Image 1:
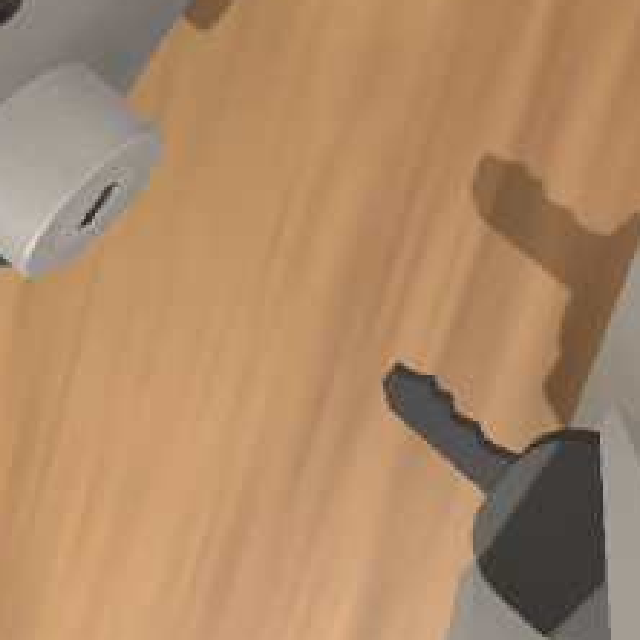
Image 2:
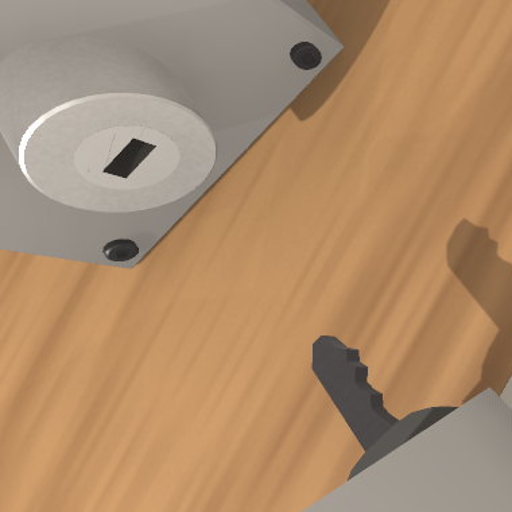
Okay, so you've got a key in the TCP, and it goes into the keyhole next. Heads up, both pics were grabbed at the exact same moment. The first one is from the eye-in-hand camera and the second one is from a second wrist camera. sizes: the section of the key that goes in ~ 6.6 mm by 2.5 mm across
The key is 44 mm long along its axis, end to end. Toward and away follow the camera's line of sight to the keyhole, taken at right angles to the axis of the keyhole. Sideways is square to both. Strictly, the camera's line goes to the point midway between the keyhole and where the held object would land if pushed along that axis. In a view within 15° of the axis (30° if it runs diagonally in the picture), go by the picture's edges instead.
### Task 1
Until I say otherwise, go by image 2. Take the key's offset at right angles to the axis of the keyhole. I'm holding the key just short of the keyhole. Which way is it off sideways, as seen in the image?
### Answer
Right.

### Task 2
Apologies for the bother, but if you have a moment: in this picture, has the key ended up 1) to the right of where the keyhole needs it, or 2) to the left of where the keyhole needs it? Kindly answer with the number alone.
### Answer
1

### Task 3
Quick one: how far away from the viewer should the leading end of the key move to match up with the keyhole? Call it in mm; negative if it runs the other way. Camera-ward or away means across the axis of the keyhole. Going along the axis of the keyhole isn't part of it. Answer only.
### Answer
-5.3

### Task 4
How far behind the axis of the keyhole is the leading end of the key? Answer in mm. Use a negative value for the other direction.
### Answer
5.3

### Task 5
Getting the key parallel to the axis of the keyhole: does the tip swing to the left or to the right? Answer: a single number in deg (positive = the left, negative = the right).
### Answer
0

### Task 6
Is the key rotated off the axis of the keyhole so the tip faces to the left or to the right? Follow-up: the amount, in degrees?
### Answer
0 degrees
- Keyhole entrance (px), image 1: (97, 205)
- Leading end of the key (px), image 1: (389, 371)
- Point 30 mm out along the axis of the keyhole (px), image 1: (280, 367)
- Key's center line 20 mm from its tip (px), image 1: (512, 478)
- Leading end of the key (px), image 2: (323, 340)
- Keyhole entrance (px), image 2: (129, 158)
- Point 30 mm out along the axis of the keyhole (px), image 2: (217, 300)
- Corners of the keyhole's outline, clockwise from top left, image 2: (133, 137), (156, 145), (126, 178), (101, 171)
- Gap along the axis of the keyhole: 40.2 mm
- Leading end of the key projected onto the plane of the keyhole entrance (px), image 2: (205, 163)
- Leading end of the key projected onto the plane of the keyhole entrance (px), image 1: (153, 164)

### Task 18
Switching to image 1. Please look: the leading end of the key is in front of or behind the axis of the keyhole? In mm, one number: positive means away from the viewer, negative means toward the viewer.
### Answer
5.9
